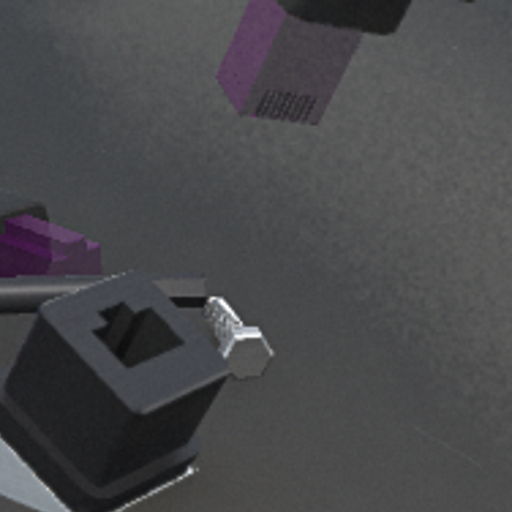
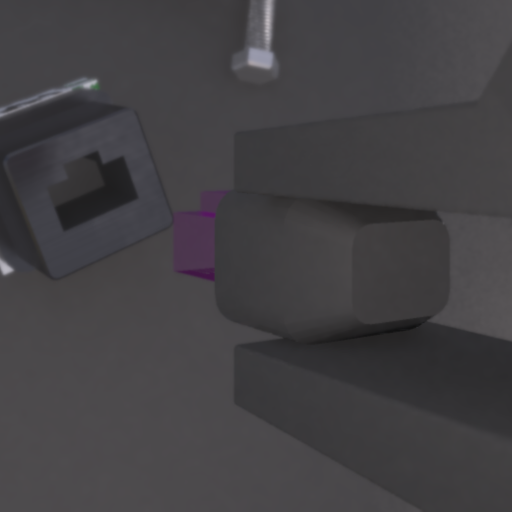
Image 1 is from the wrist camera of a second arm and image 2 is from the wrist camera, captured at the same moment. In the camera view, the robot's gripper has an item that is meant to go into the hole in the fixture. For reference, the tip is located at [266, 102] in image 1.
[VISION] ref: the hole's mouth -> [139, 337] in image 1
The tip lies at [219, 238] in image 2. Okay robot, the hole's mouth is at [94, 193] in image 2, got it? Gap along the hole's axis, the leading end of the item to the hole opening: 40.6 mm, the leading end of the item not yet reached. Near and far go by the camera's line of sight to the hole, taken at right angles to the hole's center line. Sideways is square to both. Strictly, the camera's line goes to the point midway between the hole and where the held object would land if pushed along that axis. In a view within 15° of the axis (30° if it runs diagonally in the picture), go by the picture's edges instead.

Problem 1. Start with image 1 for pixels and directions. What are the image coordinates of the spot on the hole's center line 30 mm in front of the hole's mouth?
[227, 171]
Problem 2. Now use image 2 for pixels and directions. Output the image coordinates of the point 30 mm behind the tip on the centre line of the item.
[372, 265]
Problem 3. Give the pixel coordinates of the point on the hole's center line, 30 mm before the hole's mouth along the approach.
[176, 226]
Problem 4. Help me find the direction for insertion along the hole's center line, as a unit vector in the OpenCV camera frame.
[-0.58, -0.09, 0.81]
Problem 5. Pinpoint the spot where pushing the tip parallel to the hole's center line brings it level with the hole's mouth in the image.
[98, 190]
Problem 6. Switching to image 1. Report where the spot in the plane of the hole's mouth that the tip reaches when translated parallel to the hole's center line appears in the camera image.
[142, 335]
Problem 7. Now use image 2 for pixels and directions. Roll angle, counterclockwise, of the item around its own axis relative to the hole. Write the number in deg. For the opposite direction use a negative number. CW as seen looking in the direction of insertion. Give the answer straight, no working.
-22
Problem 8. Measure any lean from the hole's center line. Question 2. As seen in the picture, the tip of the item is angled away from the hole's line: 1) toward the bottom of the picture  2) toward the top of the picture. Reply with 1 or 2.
1
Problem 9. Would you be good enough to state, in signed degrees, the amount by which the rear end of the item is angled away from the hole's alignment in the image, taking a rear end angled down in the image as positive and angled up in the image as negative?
-5°
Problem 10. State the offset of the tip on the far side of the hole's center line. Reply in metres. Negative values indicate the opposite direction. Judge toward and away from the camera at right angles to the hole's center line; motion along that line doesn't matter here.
0.0005
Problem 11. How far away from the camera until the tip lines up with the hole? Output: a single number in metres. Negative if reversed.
-0.0005
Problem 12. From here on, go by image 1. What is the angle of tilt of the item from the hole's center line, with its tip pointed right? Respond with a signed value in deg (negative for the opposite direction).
2
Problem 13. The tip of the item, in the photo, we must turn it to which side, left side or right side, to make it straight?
left
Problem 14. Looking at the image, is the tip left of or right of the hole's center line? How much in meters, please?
Right, 0.0002 m
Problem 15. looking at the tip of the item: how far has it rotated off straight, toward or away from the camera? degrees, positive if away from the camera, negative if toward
-5°
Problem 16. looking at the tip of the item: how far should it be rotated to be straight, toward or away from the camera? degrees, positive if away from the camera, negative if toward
+5°
